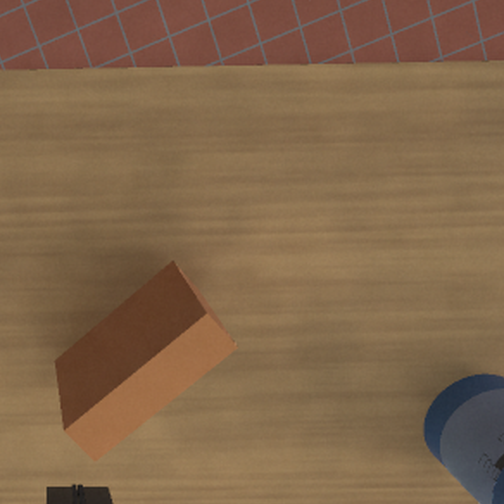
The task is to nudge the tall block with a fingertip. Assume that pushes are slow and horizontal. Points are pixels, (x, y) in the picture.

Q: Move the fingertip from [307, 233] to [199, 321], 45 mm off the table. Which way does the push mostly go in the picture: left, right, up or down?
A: left

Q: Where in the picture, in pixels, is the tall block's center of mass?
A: [136, 354]

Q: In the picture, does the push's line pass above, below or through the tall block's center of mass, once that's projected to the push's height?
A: Through it

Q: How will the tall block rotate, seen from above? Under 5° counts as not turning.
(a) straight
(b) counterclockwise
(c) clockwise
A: a
